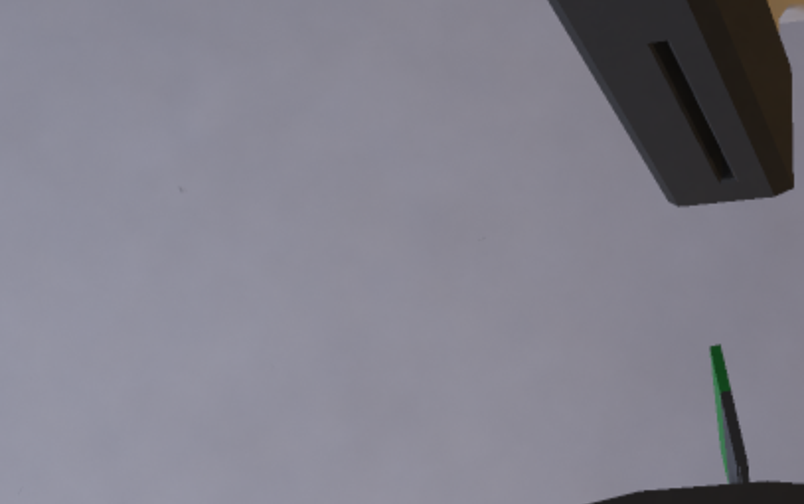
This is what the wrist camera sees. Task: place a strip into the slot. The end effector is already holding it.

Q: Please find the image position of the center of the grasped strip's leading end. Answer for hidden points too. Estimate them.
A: (720, 401)
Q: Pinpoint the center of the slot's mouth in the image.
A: (696, 118)
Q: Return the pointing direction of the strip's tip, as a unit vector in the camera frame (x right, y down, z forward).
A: [-0.21, -0.84, 0.51]
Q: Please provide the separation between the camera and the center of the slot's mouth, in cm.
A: 12.3 cm
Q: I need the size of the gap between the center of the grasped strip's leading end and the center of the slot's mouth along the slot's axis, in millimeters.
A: 23
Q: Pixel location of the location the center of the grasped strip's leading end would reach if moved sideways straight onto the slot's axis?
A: (691, 364)
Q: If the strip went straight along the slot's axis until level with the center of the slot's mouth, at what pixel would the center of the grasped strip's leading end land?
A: (722, 167)
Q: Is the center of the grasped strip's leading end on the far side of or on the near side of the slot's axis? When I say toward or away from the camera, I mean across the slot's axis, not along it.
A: Far side
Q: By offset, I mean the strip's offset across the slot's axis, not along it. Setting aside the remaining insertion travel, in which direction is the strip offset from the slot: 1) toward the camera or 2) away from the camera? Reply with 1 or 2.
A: 2
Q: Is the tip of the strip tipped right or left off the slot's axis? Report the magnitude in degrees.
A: 12 degrees left
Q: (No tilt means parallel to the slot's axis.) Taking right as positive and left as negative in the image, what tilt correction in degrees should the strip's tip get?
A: 12°
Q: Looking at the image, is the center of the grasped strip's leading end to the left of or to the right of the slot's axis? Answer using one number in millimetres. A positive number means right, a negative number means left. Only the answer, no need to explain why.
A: 2
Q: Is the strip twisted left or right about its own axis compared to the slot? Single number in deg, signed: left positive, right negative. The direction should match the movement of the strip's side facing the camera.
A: -12
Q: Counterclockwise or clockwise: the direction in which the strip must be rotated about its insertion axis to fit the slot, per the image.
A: counterclockwise
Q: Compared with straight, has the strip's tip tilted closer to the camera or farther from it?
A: Farther from the camera.
